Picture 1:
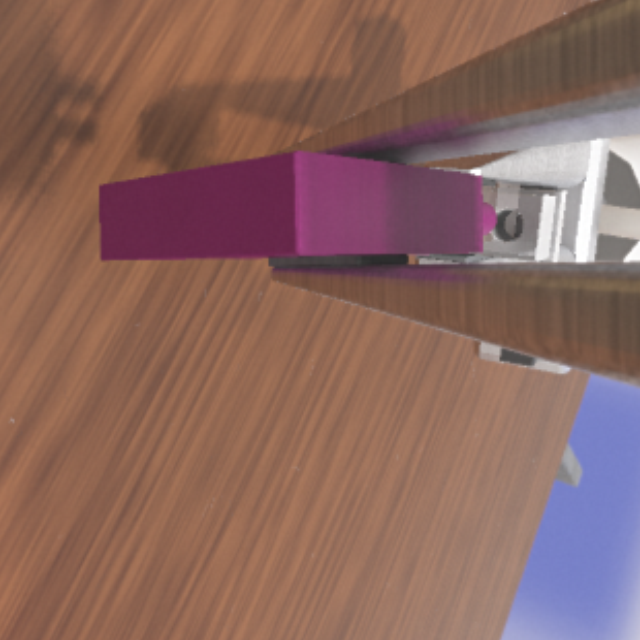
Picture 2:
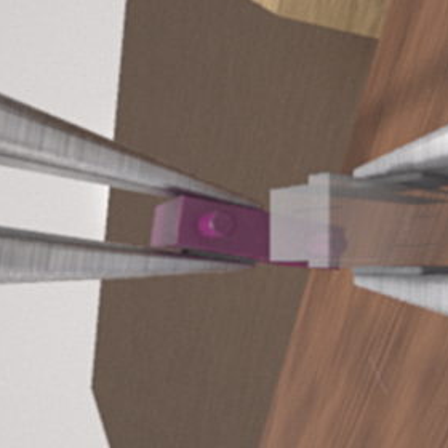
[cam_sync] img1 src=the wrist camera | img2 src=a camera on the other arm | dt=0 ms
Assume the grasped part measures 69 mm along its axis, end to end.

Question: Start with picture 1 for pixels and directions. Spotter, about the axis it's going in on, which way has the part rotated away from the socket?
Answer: Counterclockwise
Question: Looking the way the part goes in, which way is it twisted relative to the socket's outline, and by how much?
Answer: Counterclockwise, 8°
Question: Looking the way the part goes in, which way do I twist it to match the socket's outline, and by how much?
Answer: Clockwise, 8°
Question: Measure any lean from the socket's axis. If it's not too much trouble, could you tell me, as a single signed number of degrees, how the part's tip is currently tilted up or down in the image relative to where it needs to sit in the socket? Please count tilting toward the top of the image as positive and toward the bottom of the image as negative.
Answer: -3°
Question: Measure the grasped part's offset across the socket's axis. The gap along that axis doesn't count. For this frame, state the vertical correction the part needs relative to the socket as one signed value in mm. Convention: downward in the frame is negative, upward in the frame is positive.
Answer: +0.8 mm
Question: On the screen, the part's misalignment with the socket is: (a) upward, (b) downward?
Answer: (b) downward
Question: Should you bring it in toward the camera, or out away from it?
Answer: Out away from it
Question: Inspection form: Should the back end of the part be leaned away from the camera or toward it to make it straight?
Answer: The back end should be leaned 16° toward the camera.
